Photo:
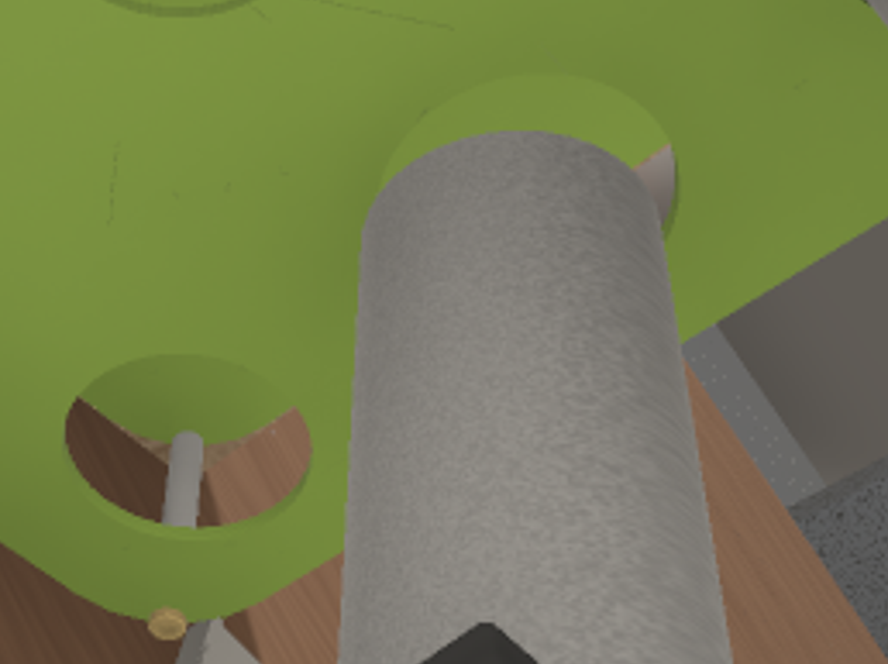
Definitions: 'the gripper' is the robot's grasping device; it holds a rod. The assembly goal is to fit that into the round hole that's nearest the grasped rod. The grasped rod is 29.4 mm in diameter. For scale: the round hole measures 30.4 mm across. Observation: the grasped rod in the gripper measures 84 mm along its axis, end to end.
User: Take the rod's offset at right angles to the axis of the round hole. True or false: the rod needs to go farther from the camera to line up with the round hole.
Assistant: False
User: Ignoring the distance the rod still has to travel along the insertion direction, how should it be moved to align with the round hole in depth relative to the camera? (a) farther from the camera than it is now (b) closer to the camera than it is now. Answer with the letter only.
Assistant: b
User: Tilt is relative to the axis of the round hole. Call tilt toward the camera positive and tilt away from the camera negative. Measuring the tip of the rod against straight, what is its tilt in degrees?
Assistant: +8°
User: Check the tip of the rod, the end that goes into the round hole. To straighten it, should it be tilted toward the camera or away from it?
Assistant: Away from it
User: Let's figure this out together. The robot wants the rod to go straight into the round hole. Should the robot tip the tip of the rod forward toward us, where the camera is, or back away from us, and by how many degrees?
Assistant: Back away from us, 8 degrees.
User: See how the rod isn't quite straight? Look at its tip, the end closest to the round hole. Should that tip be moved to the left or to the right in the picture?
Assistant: Left
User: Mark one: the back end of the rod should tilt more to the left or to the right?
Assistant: right
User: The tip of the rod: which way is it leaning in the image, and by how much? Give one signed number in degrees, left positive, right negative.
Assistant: -6°
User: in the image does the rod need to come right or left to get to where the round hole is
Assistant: right
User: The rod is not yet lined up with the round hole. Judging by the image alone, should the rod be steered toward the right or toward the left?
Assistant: Toward the right
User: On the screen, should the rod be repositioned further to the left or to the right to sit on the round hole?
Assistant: It should be repositioned further to the right.
